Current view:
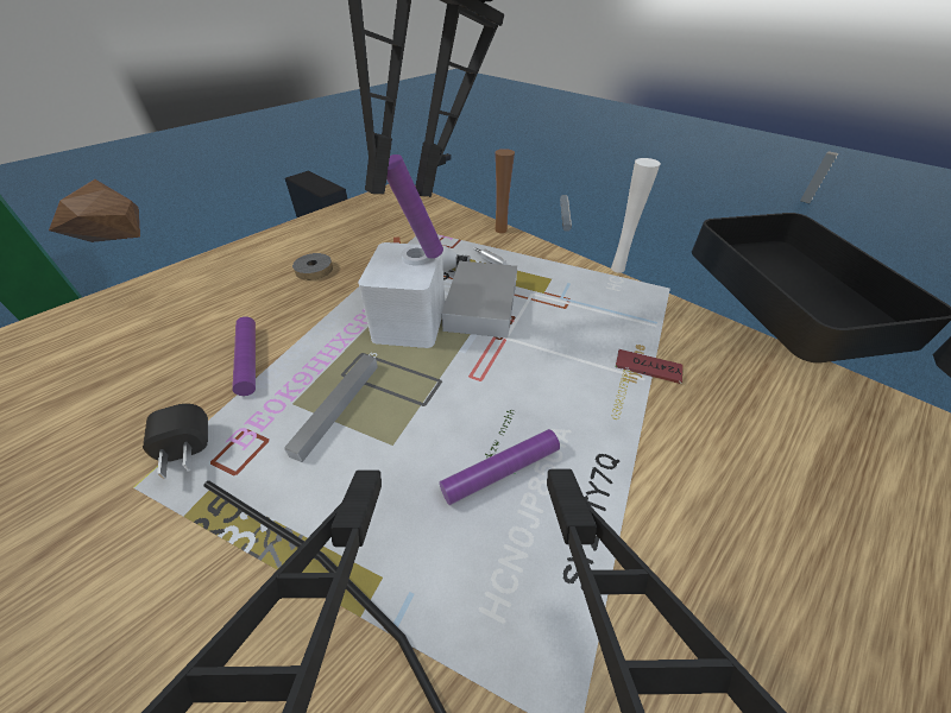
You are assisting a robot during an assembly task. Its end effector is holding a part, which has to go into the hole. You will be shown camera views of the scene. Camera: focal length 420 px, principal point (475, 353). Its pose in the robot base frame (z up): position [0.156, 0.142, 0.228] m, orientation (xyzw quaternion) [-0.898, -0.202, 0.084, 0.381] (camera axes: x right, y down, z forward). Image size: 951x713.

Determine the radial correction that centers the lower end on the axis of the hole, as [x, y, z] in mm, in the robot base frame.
[-17.3, 1.4, 0.0]
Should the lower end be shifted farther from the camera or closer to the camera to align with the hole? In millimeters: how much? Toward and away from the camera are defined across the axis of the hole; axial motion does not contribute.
10.6 mm farther
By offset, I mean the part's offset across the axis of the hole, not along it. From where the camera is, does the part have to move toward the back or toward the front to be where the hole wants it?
back
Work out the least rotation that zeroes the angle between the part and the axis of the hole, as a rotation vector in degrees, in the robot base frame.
[-19, 8, 0]
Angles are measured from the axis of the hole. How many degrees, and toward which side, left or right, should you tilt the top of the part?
17.2 degrees, right
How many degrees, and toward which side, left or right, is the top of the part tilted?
17.2 degrees, left
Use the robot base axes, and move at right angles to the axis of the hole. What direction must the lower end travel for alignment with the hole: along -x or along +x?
-x
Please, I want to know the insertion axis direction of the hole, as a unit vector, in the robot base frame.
[0.00, 0.00, -1.00]
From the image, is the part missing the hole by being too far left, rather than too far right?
No
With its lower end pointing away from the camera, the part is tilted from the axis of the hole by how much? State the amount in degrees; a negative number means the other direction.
11.9
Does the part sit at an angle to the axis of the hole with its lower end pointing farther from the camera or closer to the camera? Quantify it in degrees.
11.9° farther
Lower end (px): (434, 251)
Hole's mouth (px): (416, 252)
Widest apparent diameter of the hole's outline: 19 px
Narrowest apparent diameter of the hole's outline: 10 px
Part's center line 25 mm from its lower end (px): (422, 225)
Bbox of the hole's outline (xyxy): [406, 247, 425, 258]
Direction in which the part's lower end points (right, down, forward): [0.26, 0.51, 0.82]
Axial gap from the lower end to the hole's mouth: 6.4 mm
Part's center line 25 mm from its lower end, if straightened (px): (432, 219)
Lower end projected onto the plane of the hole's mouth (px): (435, 258)
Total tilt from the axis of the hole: 20.8°
